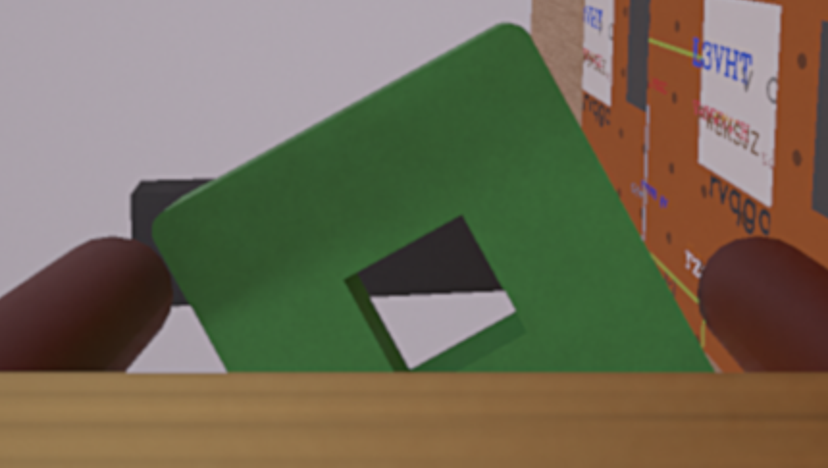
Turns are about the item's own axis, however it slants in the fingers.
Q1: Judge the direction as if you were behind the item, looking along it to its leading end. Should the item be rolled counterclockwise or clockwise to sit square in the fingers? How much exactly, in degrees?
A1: Clockwise, 28.8°
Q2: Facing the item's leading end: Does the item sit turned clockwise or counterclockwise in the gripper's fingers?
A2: Clockwise
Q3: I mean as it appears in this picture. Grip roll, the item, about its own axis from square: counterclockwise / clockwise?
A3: Counterclockwise
